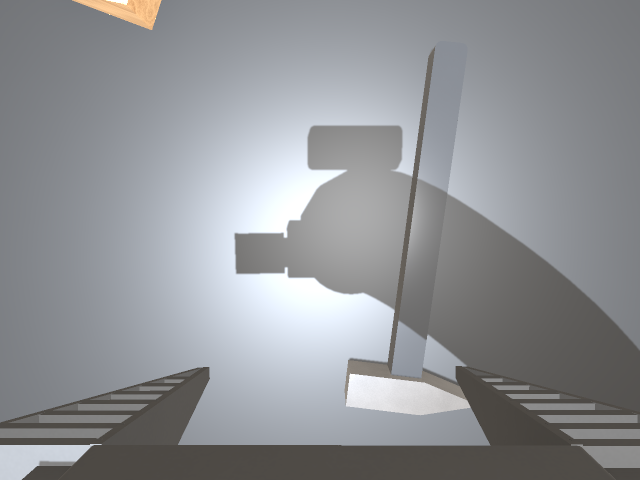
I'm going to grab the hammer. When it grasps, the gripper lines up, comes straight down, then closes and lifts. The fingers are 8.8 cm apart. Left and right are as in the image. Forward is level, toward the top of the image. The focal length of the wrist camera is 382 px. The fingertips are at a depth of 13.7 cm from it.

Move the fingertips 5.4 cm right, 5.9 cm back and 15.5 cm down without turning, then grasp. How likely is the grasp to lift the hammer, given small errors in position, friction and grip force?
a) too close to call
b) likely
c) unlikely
b

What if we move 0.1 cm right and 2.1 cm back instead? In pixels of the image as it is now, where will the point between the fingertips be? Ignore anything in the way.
(335, 427)

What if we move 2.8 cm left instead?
(253, 371)
